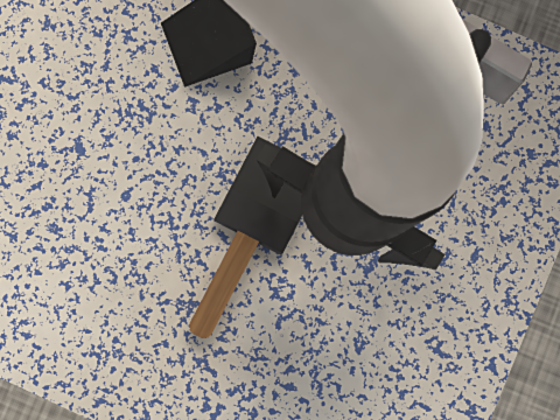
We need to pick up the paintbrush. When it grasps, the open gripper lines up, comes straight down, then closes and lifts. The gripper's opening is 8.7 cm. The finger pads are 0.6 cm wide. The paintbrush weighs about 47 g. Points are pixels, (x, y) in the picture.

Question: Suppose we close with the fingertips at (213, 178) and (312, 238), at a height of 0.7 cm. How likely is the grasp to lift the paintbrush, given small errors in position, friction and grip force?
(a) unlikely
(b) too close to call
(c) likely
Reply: c
